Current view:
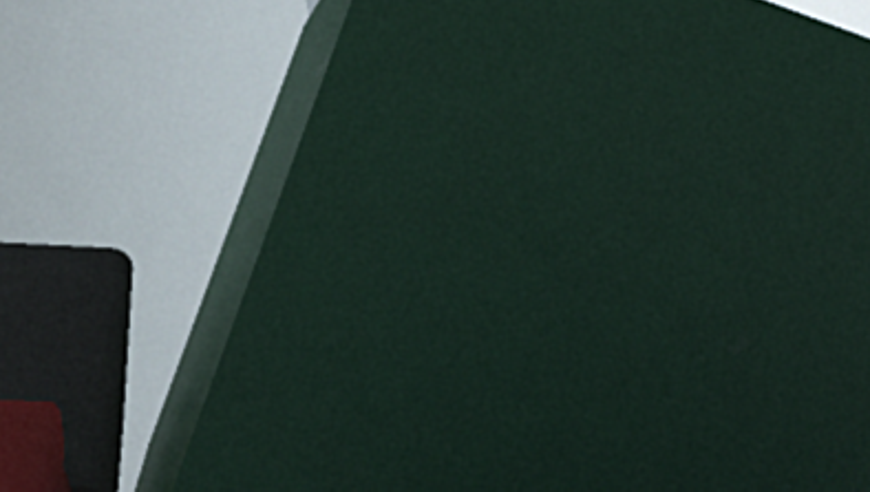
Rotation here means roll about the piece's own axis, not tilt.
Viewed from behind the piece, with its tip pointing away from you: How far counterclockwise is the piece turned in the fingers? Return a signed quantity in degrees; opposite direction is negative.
-17.4
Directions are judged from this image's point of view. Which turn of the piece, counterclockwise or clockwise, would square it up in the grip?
counterclockwise
